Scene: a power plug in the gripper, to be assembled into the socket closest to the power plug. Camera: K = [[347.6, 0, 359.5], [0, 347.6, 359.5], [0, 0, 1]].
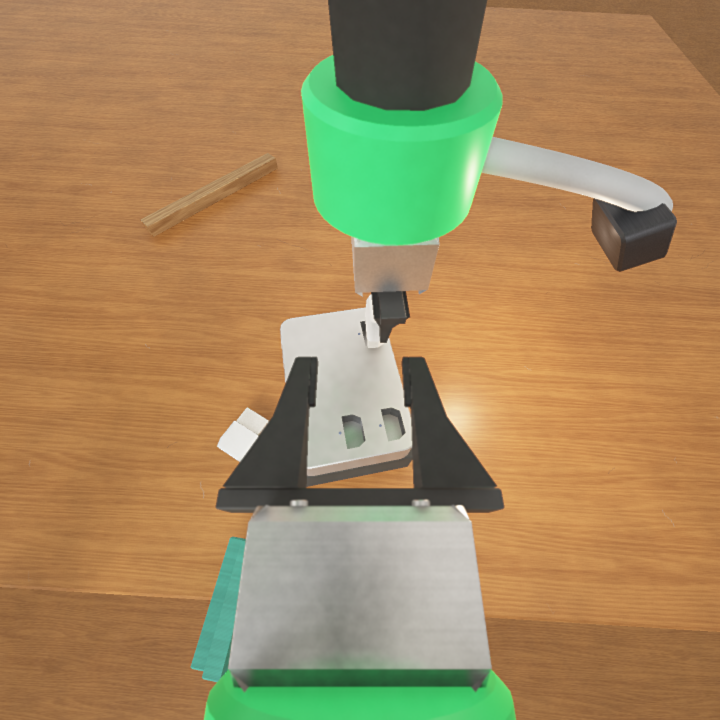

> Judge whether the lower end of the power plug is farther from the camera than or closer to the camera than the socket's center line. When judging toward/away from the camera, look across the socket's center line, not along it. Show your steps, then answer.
Bottom at (375, 334), socket at (370, 332)
Gap along the axis ≈ 4.0 mm
Pushed straight in, it lands at (374, 337)
Its miss has a component of 4.9 px closer to the camera
Scale that way ≈ 1.07 px/mm
Offset = 4.9 / 1.07 = 4.6 mm
Answer: closer
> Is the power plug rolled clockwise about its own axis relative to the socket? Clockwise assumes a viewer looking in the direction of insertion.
yes
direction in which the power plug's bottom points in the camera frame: [-0.05, 0.41, 0.91]
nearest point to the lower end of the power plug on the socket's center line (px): (371, 329)
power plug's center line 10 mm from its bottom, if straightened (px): (375, 327)
